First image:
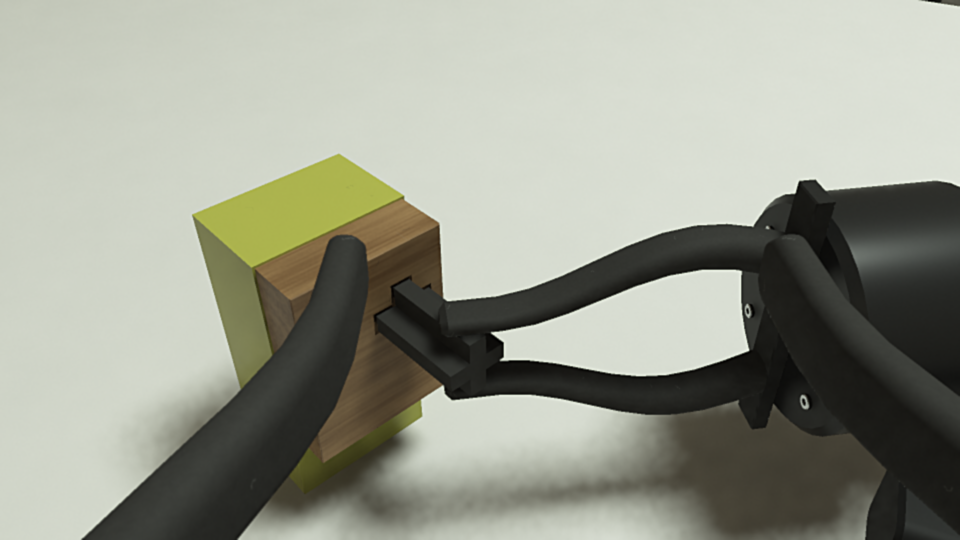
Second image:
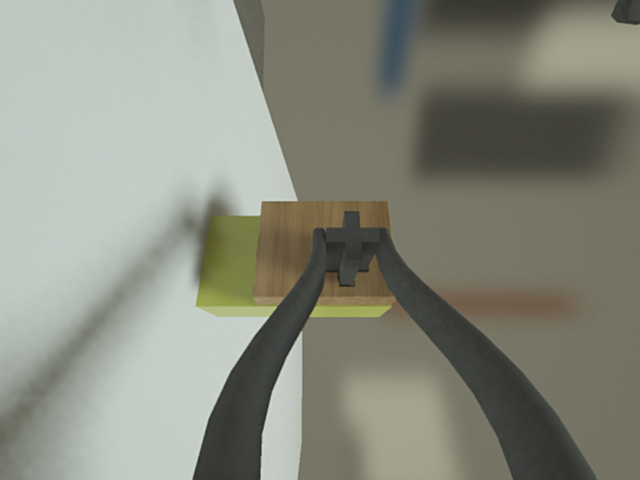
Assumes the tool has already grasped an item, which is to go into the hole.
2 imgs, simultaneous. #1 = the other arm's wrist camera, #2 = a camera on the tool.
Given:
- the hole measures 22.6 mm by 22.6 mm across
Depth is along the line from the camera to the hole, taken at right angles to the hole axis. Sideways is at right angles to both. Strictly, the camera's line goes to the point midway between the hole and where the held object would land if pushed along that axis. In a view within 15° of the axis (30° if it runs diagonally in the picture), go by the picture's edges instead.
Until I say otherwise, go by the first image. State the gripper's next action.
It's lined up and straight, so guide it straight in.
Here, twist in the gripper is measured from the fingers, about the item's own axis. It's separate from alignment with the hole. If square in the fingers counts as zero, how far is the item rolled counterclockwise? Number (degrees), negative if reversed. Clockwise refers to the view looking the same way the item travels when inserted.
0
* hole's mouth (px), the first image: (403, 308)
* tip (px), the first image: (403, 308)
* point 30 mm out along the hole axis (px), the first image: (463, 355)
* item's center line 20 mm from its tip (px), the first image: (442, 339)
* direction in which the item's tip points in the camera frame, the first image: [-0.67, -0.45, 0.59]
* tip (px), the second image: (345, 264)
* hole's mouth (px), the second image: (345, 264)
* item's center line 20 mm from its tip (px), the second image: (349, 249)
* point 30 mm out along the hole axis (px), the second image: (351, 241)
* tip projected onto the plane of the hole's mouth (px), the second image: (345, 264)
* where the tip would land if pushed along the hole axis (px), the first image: (403, 308)
